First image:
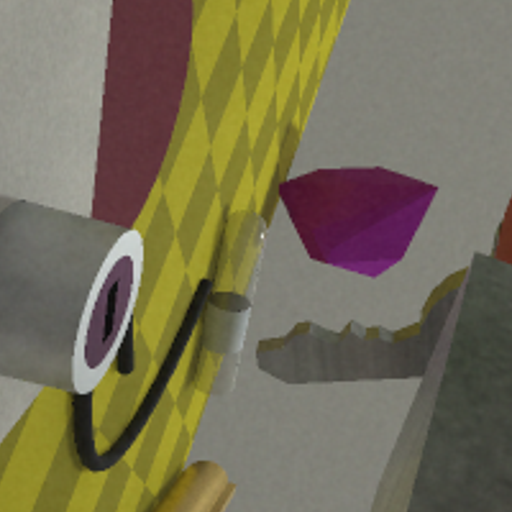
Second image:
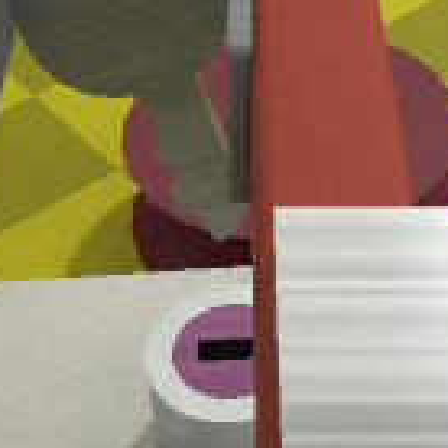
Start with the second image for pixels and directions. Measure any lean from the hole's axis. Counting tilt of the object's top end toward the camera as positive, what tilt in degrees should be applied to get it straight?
8.9°

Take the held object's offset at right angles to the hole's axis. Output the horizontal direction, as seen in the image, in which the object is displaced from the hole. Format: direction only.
right

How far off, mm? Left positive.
-1 mm

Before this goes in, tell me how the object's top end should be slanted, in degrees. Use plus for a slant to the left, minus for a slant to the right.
-15.4°

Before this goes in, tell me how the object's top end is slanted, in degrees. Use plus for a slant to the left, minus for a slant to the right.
+15.4°

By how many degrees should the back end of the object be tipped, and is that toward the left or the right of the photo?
15.4°, toward the right.
